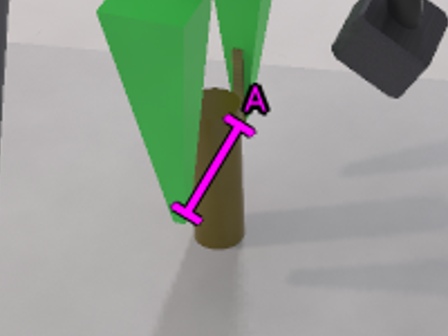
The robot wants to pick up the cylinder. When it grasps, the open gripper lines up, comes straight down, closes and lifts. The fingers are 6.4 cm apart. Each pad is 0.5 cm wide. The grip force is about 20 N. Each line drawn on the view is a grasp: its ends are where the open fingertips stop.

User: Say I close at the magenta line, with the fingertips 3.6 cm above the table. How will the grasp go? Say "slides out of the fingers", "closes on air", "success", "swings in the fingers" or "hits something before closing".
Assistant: success
